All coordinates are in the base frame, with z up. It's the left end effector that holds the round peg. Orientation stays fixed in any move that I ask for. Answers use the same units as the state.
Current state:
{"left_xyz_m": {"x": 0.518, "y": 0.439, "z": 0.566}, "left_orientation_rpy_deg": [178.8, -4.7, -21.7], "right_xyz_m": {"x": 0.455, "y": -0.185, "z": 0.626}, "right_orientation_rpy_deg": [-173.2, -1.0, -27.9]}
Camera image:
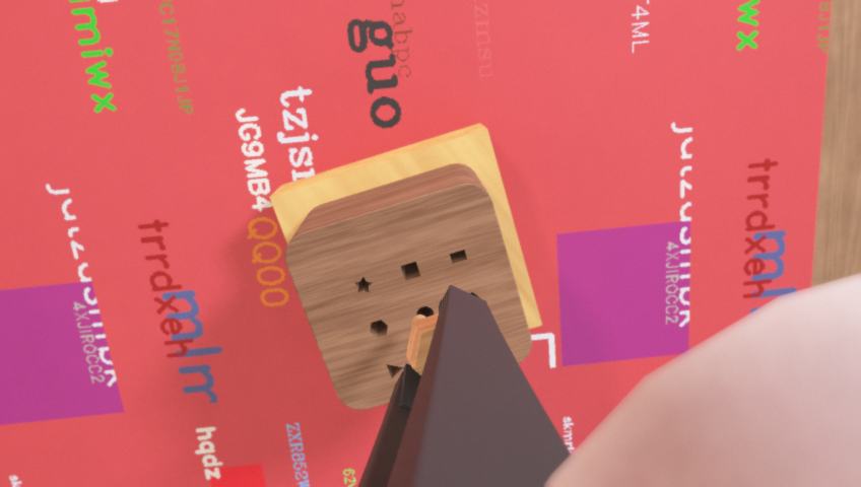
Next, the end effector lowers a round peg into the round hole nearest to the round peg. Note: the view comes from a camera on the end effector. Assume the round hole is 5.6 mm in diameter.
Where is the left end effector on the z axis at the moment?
0.566
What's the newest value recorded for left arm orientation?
[178.8, -4.7, -21.7]
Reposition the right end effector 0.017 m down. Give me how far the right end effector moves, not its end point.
{"x": 0.000, "y": 0.000, "z": -0.017}
